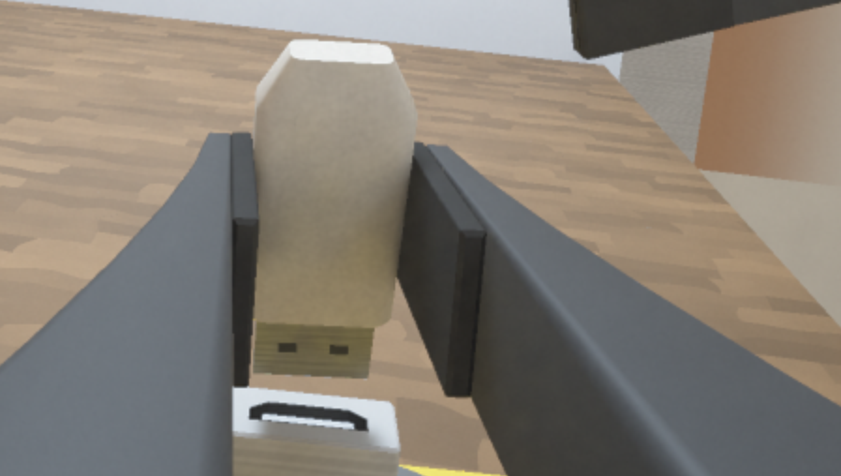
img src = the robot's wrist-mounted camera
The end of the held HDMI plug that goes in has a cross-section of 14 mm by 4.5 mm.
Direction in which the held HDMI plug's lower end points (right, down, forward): [-0.07, 0.92, 0.38]
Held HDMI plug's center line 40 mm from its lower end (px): [339, 68]
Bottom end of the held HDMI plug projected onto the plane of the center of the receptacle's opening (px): [304, 411]
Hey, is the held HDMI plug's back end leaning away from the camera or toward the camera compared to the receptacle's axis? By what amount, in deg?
Toward, 14 deg
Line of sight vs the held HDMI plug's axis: 52 deg
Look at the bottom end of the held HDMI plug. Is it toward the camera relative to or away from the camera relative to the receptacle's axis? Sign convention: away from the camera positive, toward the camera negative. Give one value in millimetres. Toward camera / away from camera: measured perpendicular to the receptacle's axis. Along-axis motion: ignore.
1
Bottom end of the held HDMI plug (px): [309, 365]
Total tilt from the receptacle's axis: 14 deg
